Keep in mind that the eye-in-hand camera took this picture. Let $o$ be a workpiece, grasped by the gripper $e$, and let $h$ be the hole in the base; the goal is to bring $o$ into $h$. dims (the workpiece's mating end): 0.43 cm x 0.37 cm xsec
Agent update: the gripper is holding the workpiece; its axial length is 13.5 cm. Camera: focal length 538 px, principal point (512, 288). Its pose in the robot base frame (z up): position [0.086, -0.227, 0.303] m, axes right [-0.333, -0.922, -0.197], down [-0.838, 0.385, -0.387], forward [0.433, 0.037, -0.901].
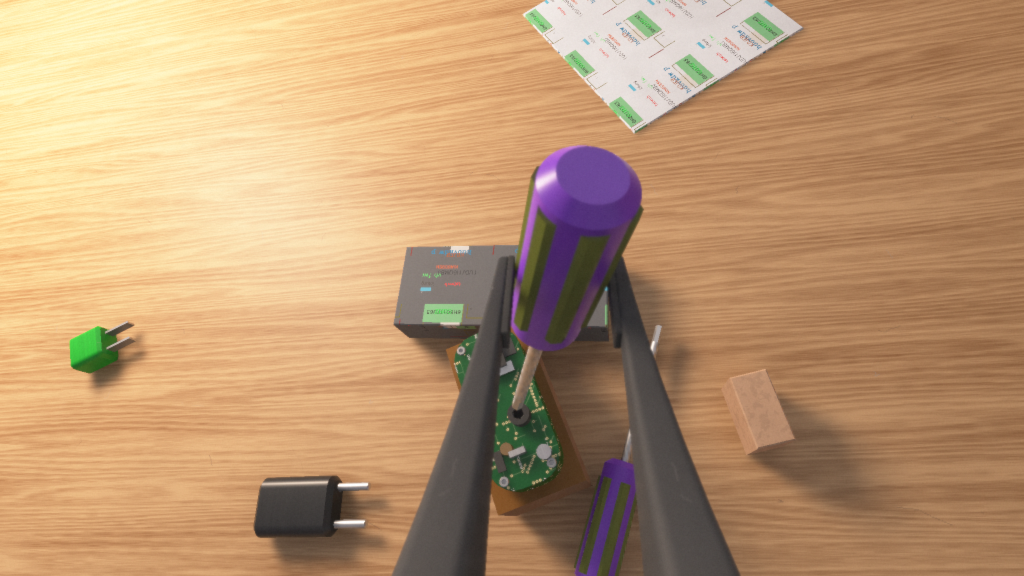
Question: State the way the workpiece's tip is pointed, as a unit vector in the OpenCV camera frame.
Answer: [-0.09, 0.48, 0.87]

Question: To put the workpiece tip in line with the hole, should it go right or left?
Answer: Left

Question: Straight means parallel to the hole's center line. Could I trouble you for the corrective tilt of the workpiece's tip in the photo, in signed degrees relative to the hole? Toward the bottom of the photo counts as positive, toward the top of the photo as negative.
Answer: -6°

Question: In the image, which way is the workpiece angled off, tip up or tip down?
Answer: Tip down

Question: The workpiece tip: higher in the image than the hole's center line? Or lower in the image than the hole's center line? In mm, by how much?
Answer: 2 mm lower

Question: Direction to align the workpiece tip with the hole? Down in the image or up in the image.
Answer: Up

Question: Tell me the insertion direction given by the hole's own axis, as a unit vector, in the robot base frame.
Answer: [0.00, 0.00, -1.00]

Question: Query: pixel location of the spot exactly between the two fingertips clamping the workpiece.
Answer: (560, 261)

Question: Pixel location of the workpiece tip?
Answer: (517, 405)

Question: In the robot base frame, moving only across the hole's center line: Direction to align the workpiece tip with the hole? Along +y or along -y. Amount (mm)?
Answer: 4 mm +y

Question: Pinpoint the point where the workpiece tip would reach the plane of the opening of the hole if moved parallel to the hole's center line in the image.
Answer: (529, 417)

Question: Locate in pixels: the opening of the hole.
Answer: (518, 413)

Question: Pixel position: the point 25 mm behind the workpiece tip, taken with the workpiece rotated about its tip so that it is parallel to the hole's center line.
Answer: (503, 391)

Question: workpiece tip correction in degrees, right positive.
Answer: 16

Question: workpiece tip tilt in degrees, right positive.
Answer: -16

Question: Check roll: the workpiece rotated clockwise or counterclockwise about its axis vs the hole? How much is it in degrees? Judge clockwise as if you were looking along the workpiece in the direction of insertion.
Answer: 21 degrees clockwise

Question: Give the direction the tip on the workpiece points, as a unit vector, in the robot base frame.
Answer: [0.00, 0.30, -0.95]
